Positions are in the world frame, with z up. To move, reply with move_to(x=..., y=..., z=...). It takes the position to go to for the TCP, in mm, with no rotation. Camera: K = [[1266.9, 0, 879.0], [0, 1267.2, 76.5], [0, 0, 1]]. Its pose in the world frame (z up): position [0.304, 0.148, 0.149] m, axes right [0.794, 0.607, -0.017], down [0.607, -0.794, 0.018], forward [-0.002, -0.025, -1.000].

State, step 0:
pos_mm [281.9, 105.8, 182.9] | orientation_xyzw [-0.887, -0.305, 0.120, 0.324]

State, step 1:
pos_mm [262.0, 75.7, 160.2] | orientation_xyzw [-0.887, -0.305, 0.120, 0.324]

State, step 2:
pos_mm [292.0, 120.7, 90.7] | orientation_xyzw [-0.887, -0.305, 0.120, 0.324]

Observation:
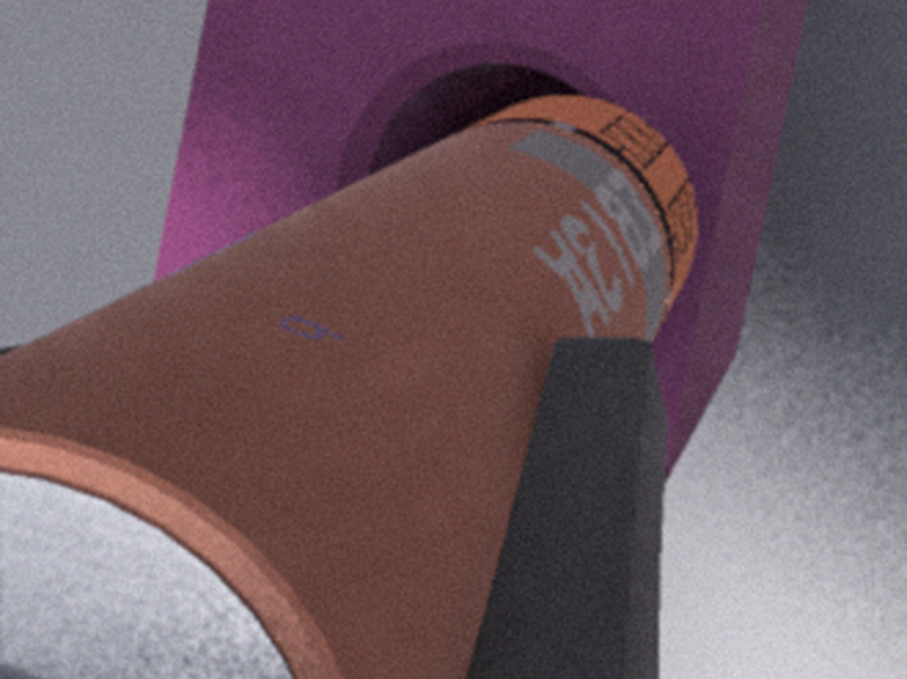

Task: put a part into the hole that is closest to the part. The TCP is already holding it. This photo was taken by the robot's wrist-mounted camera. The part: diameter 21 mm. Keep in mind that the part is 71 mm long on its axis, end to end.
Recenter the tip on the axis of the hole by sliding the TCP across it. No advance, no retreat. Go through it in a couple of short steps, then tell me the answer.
Now at [292.0, 120.7, 90.7]
Move by [-6.7, -3.0, 0.0]
x: 292.0 - 6.7 = 285.3
y: 120.7 - 3.0 = 117.7
z: 90.7 + 0.0 = 90.7
Final answer: move_to(x=285.3, y=117.7, z=90.7)
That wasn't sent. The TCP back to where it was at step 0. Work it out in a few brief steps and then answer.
Now at [292.0, 120.7, 90.7]
Move by [-10.1, -14.9, 92.2]
x: 292.0 - 10.1 = 281.9
y: 120.7 - 14.9 = 105.8
z: 90.7 + 92.2 = 182.9
Final answer: move_to(x=281.9, y=105.8, z=182.9)
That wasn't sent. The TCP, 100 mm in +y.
move_to(x=292.0, y=220.7, z=90.7)
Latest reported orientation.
[-0.887, -0.305, 0.120, 0.324]
